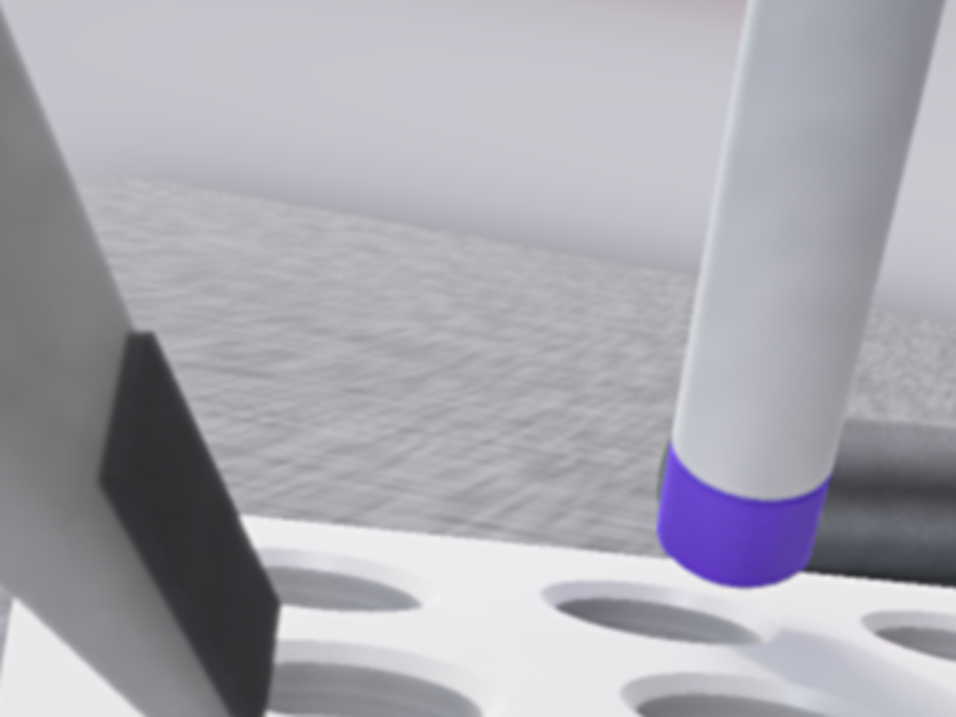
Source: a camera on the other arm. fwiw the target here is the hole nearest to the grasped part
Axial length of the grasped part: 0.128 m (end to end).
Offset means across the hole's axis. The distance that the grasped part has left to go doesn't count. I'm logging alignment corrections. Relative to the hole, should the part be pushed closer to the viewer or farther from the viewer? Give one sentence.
It should be pushed closer to the viewer.
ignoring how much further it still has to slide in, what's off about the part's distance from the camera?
it's too far
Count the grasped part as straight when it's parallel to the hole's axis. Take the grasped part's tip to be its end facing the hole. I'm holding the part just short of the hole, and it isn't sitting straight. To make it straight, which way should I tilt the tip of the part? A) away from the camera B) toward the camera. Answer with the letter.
B
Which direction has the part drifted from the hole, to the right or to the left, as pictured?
It has drifted to the right.
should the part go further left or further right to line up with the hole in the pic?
further left
